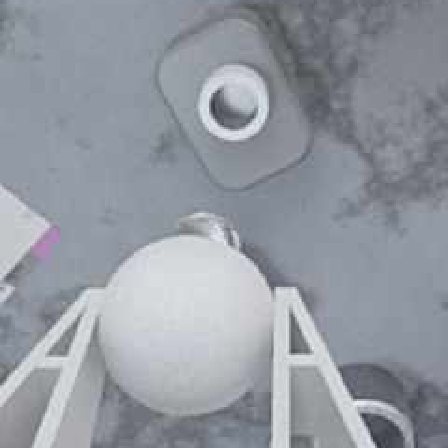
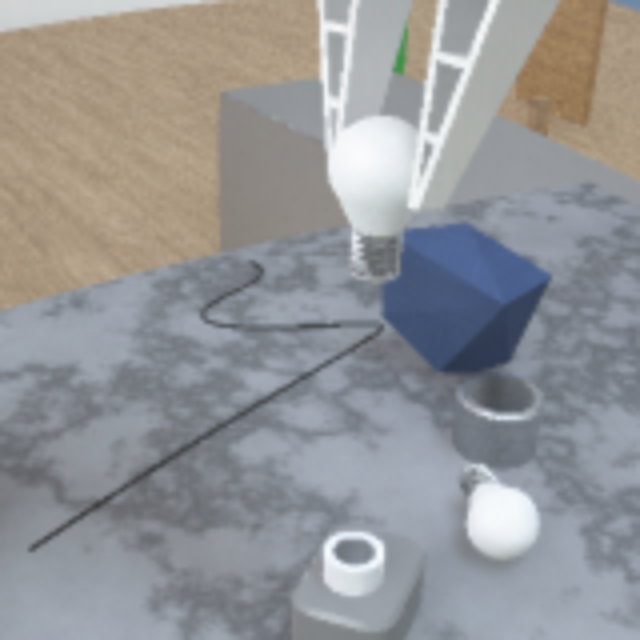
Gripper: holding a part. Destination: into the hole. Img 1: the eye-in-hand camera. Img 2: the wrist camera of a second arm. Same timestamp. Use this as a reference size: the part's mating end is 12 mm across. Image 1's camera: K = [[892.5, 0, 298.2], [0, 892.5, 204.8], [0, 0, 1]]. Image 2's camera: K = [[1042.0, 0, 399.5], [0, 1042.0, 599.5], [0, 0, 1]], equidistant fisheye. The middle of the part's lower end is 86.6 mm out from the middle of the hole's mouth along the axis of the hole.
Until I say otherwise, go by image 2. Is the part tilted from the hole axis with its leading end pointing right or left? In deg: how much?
0 degrees
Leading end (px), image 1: (204, 245)
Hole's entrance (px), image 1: (233, 106)
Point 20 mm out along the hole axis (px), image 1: (228, 129)
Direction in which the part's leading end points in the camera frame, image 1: [-0.02, -0.36, 0.93]
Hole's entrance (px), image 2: (354, 551)
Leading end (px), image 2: (374, 271)
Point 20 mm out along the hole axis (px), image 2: (358, 495)
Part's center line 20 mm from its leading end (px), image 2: (379, 193)
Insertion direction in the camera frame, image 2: [-0.08, 0.73, 0.68]
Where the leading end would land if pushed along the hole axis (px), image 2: (354, 551)
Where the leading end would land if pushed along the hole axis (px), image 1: (233, 107)
